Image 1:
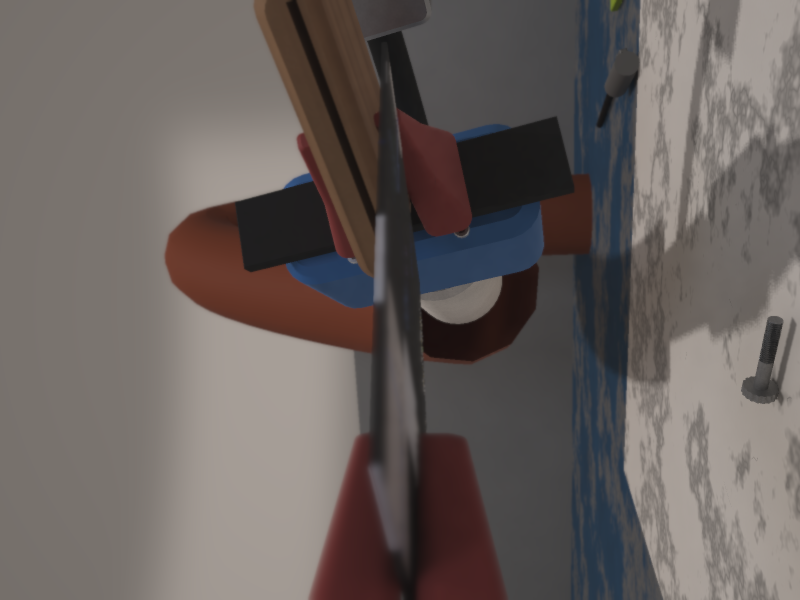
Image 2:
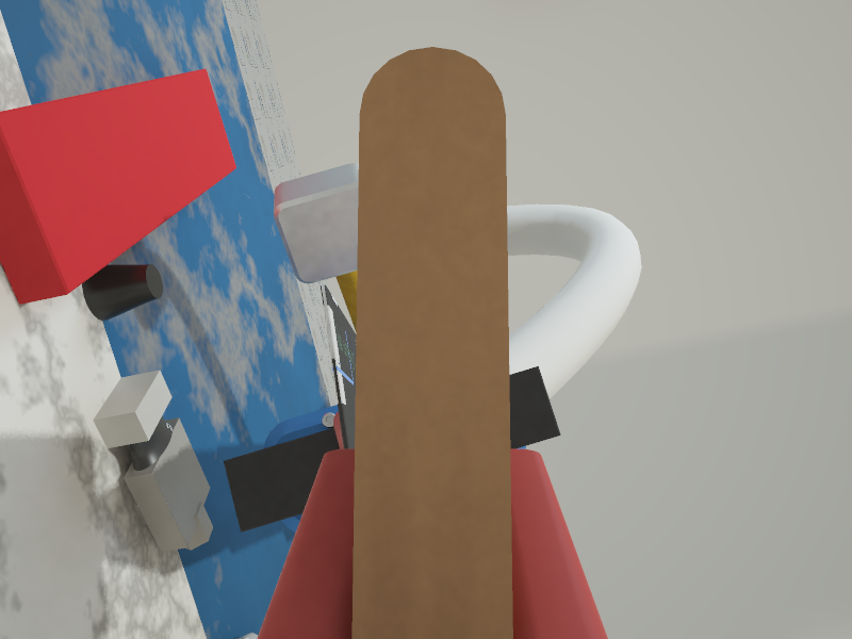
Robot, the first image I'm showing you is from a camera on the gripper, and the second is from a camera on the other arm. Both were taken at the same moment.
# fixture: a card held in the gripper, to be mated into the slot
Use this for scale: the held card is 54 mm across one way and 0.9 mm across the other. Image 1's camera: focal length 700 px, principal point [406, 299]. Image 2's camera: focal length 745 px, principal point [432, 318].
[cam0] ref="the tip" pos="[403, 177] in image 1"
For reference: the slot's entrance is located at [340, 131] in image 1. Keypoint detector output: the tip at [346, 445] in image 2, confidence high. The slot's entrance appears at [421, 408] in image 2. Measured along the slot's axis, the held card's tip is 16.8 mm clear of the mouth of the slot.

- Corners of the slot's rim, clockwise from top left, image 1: [286, 3], [296, 0], [383, 233], [374, 235]
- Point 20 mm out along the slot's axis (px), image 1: [332, 177]
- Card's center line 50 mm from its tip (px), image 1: [407, 365]
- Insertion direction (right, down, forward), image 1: [0.00, -0.62, 0.78]
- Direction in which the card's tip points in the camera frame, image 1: [-0.01, -0.66, 0.75]
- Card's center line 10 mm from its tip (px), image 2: [352, 446]
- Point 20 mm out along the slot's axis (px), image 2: [423, 410]
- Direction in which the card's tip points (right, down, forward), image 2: [0.00, -0.19, -0.98]
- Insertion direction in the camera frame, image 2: [0.00, -0.14, -0.99]
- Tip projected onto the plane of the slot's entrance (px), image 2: [332, 449]
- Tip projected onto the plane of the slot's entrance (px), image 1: [403, 139]
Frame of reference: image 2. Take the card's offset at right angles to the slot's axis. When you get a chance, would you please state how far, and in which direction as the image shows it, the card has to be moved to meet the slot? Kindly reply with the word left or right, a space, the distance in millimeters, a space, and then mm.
right 12.4 mm
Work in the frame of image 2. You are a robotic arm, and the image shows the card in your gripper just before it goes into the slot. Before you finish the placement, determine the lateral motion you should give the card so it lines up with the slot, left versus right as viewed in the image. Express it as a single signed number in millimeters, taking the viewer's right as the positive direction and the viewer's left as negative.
+12.4 mm
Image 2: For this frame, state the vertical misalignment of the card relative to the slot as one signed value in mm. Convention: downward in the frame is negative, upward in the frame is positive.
-5.6 mm
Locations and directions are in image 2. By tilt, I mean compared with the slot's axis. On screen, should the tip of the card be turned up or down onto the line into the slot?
down
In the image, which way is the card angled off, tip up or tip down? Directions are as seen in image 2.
Tip up
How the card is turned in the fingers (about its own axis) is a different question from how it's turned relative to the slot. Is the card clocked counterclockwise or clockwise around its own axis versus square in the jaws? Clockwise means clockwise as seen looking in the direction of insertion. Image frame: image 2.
Counterclockwise
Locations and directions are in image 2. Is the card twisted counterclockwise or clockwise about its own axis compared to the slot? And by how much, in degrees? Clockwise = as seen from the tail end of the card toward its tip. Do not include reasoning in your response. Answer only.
Clockwise, 9.6°
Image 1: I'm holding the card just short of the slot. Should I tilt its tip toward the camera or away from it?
Away from the camera.
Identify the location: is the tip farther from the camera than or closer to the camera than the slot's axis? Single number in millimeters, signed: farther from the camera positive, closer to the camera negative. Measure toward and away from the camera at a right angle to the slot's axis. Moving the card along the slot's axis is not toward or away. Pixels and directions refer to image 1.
0.4
